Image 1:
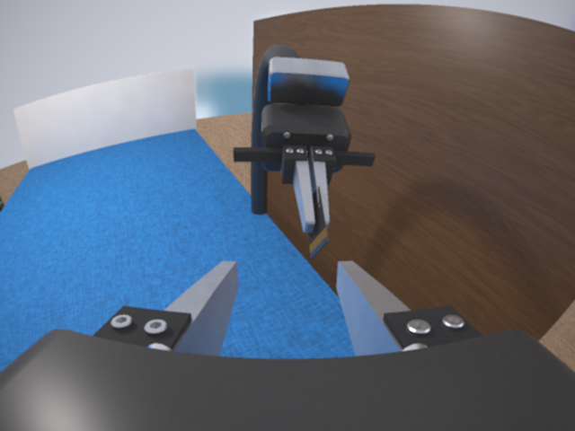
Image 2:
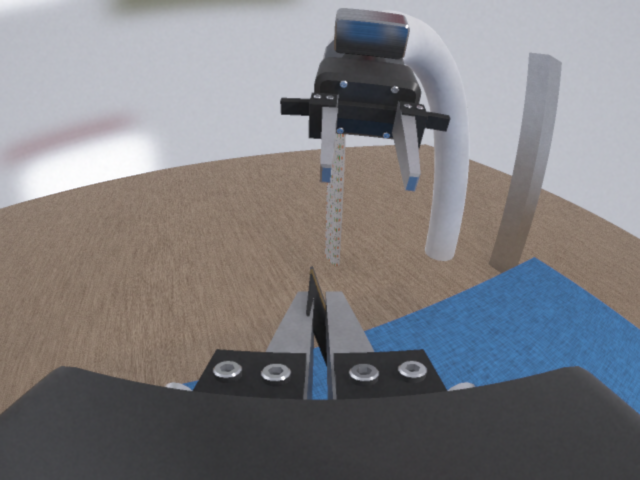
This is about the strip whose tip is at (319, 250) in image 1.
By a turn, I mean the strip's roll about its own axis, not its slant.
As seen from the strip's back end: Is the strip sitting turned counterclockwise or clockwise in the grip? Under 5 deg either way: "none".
counterclockwise
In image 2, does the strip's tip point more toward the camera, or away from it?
away
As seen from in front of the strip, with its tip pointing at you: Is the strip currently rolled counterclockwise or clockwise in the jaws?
clockwise
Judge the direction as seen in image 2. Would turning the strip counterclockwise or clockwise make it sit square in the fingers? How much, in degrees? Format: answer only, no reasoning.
18 deg clockwise
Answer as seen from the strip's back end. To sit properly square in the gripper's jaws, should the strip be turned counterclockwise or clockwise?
clockwise
